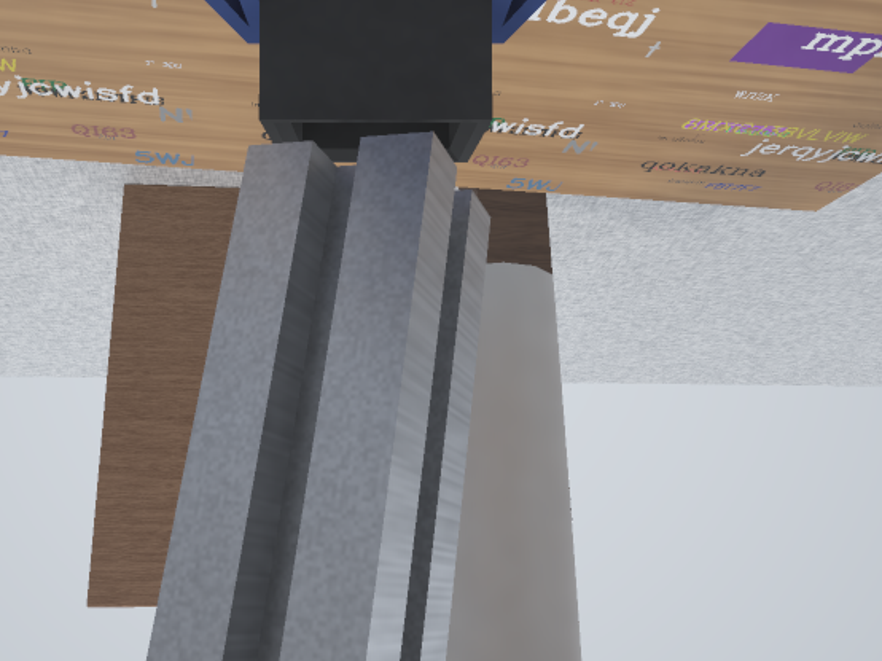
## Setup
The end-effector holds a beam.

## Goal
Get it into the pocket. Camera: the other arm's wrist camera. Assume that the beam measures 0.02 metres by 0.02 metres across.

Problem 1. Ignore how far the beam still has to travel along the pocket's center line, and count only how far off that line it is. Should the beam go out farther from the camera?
Yes

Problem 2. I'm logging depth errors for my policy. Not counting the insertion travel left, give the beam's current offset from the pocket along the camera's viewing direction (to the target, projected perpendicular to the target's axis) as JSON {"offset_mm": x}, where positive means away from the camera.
{"offset_mm": -16}

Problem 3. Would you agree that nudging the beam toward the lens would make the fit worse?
Yes

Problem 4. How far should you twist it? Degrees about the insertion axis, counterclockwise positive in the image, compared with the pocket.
-24

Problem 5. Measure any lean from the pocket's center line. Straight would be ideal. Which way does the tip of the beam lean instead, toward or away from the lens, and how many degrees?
Away from the lens, 15°

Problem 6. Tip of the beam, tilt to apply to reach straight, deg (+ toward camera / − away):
15°

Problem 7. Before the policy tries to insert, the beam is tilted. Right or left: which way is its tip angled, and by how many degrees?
Right, 8 degrees
